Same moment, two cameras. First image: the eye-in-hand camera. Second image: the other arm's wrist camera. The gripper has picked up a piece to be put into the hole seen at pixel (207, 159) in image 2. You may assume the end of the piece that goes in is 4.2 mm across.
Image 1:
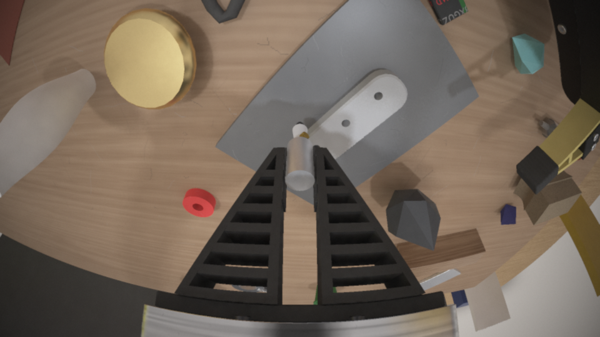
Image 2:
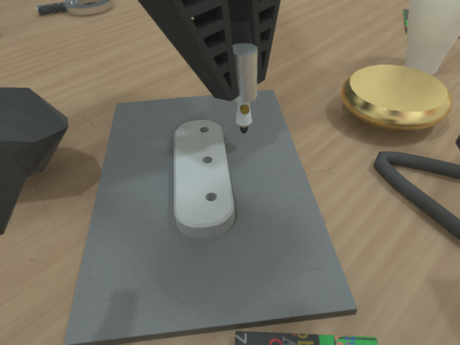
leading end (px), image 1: (299, 123)
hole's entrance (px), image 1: (345, 123)
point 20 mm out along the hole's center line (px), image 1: (351, 145)
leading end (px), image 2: (243, 132)
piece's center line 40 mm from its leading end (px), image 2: (243, 54)
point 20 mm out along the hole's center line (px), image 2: (203, 124)
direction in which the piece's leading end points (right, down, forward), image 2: [0.03, 0.74, 0.68]
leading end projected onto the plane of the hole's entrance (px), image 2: (243, 134)
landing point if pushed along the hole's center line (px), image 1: (299, 121)
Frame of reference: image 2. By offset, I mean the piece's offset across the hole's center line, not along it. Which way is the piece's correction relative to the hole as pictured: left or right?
Left
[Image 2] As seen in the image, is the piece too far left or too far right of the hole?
Too far right
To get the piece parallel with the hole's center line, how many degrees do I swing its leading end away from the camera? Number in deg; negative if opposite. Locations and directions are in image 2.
0
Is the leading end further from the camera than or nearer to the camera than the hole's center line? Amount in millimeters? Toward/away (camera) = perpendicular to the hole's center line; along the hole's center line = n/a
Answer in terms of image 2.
further, 17.3 mm
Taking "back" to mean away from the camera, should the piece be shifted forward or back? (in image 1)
back
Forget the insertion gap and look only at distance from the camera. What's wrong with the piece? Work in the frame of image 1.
Too close to the camera.
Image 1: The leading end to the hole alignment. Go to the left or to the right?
right
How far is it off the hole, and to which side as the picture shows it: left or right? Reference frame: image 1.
24.4 mm to the left
